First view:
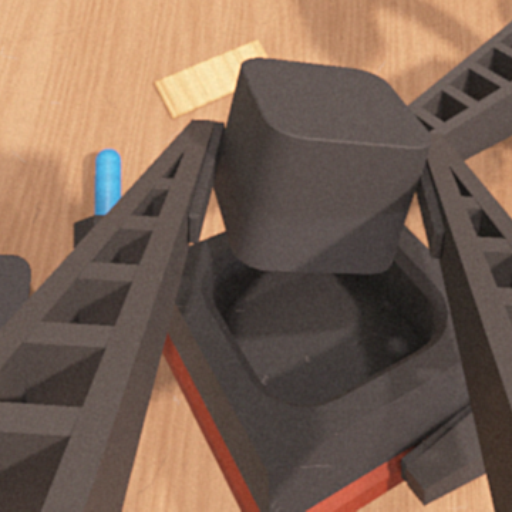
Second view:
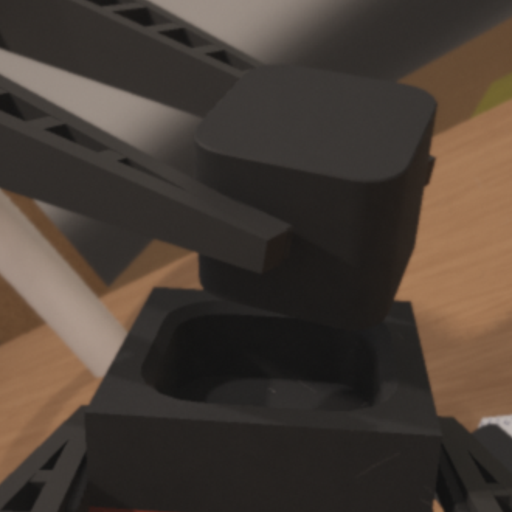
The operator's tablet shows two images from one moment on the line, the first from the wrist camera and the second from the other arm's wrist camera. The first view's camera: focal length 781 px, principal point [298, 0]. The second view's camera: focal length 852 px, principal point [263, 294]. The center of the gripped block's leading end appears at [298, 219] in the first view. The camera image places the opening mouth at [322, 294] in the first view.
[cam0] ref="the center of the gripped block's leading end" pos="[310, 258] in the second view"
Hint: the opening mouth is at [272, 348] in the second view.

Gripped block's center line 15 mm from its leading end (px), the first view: [318, 151]
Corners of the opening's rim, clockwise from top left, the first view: [196, 269], [349, 205], [457, 322], [285, 415]
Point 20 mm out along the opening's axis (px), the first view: [322, 216]
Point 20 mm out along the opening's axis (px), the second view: [277, 236]
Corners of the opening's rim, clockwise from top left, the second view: [182, 301], [377, 312], [388, 408], [142, 392]
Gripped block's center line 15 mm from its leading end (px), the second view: [315, 180]
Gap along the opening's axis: 16 mm
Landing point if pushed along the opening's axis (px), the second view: [305, 345]
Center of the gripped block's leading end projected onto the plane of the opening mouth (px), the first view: [299, 279]

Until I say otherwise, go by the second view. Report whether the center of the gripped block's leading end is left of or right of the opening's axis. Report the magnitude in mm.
6 mm right

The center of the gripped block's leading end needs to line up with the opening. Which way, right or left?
Left

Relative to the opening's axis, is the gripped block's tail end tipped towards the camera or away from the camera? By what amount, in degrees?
17° towards

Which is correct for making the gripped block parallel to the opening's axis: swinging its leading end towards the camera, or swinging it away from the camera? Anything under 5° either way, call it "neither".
Towards

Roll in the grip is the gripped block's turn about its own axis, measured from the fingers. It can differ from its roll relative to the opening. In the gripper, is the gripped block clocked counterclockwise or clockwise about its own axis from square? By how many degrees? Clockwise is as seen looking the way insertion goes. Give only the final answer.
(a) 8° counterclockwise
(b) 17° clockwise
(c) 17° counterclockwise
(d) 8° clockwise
c

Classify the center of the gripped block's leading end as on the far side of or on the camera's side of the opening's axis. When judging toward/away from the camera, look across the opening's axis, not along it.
Far side

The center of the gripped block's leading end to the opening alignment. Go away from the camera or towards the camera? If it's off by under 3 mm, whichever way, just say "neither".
neither

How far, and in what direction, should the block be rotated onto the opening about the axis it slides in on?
15 degrees counterclockwise
